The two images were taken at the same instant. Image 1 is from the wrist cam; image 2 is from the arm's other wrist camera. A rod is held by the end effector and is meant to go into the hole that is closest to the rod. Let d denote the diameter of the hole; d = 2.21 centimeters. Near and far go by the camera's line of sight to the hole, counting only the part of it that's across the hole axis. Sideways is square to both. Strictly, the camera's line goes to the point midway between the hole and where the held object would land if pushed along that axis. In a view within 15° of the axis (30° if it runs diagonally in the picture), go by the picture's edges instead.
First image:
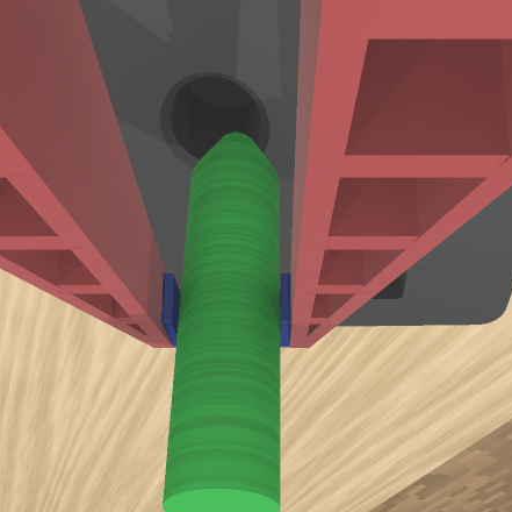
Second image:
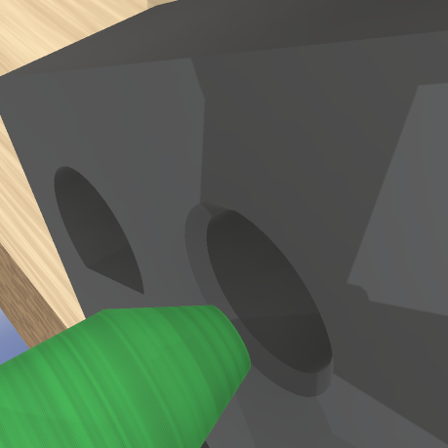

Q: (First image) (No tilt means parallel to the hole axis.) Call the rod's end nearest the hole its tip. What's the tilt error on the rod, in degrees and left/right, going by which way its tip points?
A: 3.2° left

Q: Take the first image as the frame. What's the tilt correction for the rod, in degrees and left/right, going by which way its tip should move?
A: 3.2° right

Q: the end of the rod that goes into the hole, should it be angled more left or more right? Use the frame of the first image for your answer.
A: right

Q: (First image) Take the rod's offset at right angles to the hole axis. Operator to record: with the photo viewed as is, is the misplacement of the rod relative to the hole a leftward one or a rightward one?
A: Rightward

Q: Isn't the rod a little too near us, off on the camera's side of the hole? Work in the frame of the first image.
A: No

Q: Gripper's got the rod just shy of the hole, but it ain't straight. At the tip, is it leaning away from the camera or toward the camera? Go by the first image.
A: Toward

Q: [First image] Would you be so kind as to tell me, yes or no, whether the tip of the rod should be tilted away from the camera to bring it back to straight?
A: Yes

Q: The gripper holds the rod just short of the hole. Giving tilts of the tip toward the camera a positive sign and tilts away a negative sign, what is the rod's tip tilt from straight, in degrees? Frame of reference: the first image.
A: +5.2°
